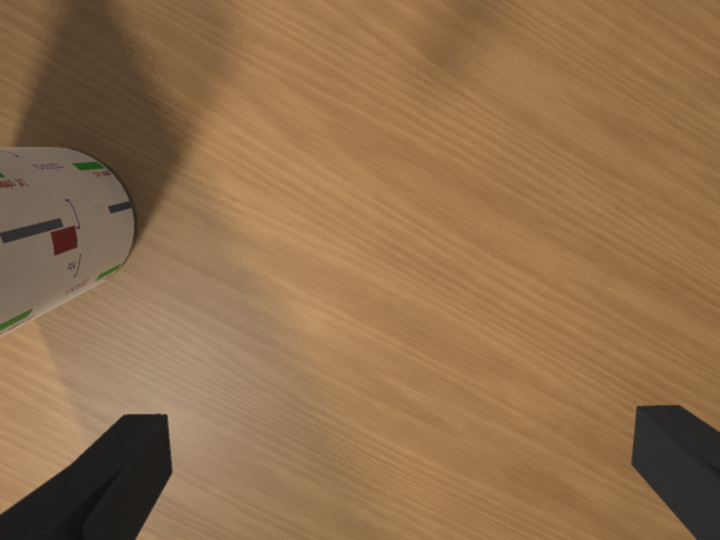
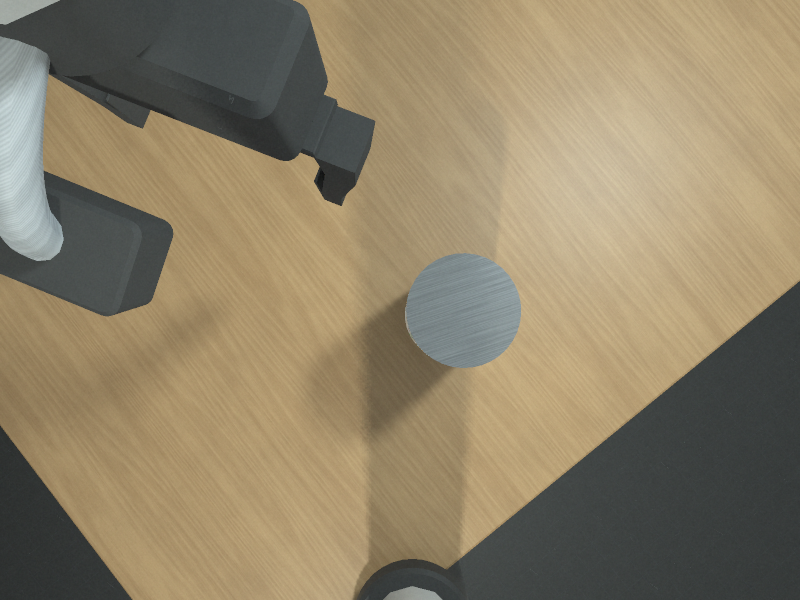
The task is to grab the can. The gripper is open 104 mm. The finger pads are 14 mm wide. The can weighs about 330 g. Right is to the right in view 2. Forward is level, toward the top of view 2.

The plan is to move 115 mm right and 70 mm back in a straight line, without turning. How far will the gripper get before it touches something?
All the way
